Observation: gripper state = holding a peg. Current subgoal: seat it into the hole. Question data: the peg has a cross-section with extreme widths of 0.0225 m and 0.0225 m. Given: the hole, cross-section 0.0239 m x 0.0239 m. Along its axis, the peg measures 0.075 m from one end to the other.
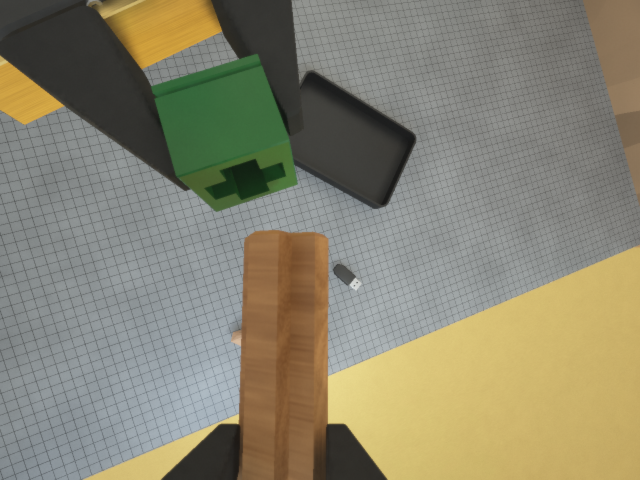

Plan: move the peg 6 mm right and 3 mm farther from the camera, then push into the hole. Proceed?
No. That move goes the wrong way. Swing the peg's rear end 20° right and 8° closer to the camera, pivoting on its tip. Twist it 25° clockwise, as seen from its rear end. Move the peg 6 mm left and 3 mm farther from the camera. Then guide it straight in.

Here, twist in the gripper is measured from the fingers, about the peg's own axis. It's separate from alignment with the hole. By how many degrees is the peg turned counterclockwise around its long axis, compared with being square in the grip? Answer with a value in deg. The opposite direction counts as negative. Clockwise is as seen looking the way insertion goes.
25

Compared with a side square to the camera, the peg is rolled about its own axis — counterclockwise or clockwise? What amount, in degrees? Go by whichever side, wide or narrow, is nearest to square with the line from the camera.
Counterclockwise, 30°

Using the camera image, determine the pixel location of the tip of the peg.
(286, 234)

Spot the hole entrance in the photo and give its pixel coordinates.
(247, 181)

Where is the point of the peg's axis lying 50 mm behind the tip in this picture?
(283, 418)

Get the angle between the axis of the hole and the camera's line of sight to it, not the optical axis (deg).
65°

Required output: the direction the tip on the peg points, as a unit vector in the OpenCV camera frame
[0.01, -1.00, 0.10]

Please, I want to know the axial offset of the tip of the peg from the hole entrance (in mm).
21 mm

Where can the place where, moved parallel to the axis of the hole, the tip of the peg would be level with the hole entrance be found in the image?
(264, 171)

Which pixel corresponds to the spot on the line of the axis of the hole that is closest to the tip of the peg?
(268, 243)
